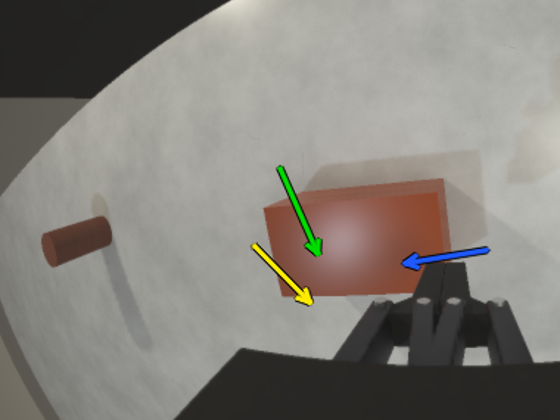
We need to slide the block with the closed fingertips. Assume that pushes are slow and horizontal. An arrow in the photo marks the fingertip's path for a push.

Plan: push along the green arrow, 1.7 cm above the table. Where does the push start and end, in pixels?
From (280, 168) to (317, 253)

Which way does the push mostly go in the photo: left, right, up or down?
down

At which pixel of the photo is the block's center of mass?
(364, 235)

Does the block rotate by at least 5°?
Yes
